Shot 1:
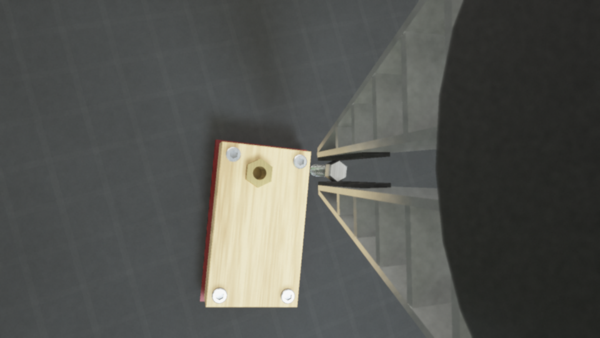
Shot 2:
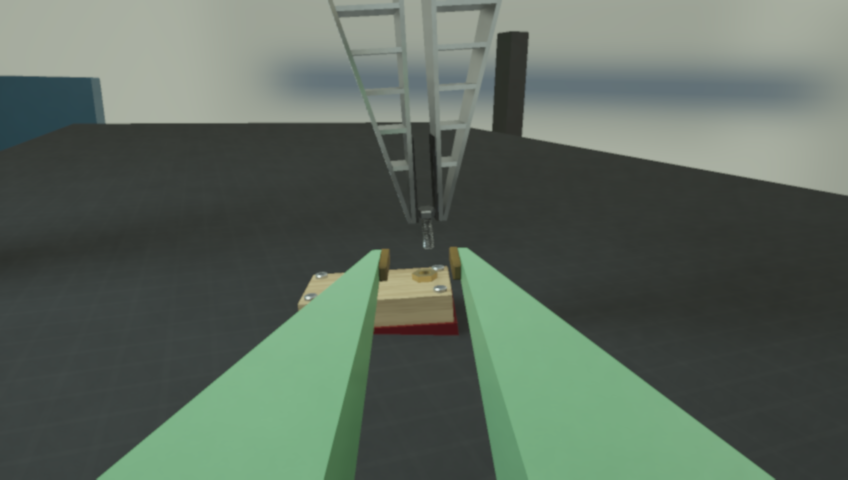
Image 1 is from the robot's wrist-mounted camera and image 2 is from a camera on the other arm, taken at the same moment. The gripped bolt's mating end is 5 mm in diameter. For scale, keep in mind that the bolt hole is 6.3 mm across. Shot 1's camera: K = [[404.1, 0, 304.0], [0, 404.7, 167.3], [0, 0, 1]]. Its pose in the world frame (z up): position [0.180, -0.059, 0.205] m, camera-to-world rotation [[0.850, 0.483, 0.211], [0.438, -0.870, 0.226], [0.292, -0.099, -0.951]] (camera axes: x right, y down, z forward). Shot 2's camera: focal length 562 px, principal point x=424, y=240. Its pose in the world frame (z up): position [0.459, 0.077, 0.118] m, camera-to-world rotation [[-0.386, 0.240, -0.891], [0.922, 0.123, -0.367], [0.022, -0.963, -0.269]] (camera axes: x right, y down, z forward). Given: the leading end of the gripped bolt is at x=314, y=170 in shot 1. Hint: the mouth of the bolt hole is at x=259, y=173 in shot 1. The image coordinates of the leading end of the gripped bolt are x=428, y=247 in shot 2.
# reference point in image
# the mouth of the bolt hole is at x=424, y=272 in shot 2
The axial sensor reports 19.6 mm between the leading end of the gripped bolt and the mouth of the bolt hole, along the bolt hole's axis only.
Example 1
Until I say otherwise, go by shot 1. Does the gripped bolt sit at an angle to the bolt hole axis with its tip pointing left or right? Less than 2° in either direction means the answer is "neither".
Left
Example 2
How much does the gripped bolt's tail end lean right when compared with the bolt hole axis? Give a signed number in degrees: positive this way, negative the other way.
9
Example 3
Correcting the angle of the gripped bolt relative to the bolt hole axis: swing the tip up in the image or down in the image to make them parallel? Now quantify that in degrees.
2° down
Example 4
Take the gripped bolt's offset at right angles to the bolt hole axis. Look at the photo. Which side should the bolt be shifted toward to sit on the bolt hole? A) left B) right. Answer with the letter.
A
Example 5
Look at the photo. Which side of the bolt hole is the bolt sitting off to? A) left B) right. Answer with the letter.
B
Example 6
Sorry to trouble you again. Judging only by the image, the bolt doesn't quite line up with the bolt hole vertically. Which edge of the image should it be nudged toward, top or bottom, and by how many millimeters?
Bottom, 1 mm
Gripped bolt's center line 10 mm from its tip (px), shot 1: x=326, y=170
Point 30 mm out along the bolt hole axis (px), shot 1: x=273, y=172
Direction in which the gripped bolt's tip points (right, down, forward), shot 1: [-0.43, -0.01, 0.90]
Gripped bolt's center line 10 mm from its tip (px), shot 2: x=427, y=227
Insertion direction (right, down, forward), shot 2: [0.06, 0.96, 0.27]
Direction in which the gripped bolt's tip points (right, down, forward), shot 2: [0.07, 0.91, 0.42]
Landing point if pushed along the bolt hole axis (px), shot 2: x=431, y=285
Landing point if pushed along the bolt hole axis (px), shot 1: x=301, y=170
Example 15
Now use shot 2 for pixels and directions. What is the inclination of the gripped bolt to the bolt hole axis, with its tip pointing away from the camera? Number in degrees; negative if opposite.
9
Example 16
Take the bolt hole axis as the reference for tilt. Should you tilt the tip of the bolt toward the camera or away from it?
toward
